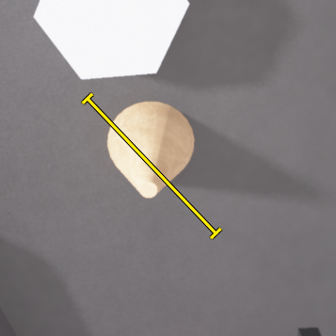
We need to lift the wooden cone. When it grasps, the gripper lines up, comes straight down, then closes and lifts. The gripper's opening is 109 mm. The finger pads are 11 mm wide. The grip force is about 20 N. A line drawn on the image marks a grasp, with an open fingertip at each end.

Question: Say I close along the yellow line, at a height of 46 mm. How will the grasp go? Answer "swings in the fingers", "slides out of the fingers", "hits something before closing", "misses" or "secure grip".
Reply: secure grip
